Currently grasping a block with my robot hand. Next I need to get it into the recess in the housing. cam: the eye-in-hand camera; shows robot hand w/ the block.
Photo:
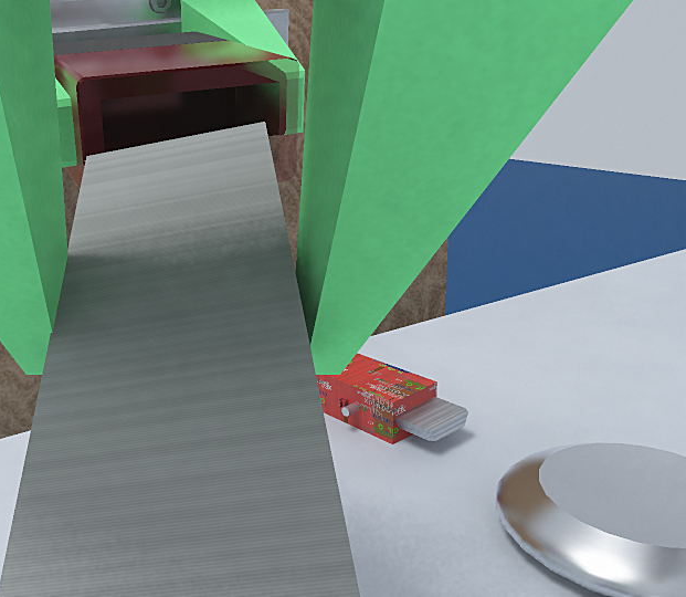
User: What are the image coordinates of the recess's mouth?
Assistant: (194, 133)
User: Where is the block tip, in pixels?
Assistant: (181, 167)
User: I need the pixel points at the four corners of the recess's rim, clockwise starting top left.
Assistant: (100, 99), (279, 82), (278, 163), (107, 184)
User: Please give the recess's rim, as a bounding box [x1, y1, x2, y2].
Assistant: [100, 82, 279, 184]
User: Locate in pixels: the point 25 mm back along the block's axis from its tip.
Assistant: (181, 263)
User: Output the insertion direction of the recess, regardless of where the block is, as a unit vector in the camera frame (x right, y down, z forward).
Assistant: [-0.27, -0.40, 0.88]
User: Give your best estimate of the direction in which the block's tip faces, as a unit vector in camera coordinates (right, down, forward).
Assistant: [0.02, -0.62, 0.79]
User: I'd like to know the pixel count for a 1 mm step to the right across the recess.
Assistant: 5.9
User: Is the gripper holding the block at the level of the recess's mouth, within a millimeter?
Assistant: No
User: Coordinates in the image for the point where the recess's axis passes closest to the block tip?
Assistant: (214, 146)
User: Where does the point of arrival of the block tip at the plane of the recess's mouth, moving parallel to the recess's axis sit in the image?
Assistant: (162, 152)
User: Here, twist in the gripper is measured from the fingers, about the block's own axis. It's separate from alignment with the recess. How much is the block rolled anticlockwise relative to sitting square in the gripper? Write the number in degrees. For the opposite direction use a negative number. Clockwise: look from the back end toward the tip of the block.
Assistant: 11.4
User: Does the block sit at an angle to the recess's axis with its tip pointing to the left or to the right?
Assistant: Right
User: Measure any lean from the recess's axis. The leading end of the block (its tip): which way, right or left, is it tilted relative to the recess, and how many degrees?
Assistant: Right, 16.2°
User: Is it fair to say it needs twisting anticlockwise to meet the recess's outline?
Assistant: No
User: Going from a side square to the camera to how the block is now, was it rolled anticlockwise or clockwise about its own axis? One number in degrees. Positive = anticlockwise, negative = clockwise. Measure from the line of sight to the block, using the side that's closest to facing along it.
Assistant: 11.4
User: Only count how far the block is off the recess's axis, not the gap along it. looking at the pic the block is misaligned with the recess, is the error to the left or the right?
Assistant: to the left
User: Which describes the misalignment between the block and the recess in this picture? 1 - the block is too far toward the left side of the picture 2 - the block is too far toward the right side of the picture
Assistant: 1
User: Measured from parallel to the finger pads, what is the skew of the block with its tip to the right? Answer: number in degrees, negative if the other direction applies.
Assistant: 0.0
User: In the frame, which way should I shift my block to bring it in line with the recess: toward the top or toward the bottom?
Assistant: top
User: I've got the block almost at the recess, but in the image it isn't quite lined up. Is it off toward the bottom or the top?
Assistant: bottom
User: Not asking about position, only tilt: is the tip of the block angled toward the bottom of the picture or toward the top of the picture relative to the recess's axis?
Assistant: Up
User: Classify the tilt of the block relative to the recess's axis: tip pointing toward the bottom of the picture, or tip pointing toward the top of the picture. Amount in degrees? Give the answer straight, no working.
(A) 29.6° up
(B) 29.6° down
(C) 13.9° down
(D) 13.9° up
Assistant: D
